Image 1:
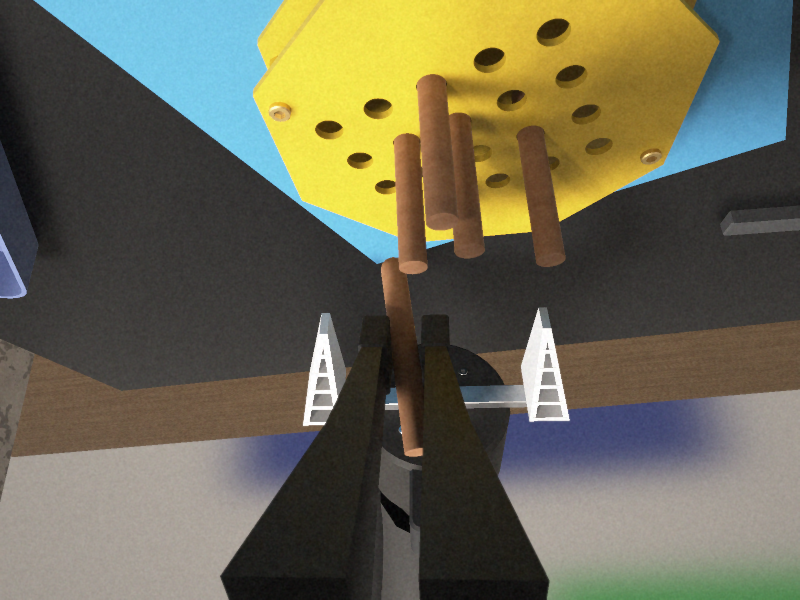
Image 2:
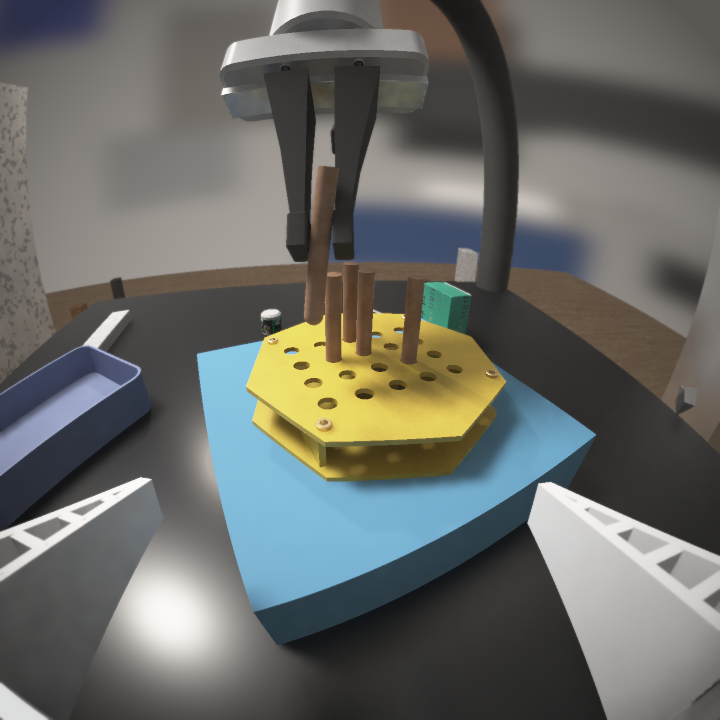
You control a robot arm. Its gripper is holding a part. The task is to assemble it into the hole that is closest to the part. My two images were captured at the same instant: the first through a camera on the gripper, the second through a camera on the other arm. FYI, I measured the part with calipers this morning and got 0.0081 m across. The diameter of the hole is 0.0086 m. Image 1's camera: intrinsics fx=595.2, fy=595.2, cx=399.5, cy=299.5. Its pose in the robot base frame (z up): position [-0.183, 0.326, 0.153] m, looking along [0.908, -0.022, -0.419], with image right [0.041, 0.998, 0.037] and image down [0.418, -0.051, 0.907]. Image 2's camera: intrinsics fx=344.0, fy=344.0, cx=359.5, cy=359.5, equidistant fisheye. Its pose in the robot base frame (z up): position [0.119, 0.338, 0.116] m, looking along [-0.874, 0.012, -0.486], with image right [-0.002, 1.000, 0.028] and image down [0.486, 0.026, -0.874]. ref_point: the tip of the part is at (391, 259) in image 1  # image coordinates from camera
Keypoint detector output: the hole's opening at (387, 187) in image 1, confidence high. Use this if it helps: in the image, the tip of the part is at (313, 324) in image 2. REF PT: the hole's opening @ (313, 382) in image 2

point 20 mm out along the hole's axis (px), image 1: (388, 237)
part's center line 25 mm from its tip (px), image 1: (401, 327)
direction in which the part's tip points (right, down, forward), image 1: [-0.12, -0.86, 0.49]
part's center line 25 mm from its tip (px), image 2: (317, 265)
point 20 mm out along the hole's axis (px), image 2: (311, 343)
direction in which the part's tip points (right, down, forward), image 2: [-0.12, 0.90, 0.41]
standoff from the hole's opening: 28.6 mm
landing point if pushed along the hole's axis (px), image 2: (315, 382)
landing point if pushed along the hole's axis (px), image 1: (389, 187)
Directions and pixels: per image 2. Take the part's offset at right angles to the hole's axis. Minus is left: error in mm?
0.8 mm
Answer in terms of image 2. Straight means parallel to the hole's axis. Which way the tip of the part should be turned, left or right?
It should be turned to the right.
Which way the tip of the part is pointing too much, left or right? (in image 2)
It points too much to the left.
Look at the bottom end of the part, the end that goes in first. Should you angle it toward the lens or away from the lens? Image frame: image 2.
away
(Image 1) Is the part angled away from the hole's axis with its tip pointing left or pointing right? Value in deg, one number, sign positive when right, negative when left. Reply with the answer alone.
-5
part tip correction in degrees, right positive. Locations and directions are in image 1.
5
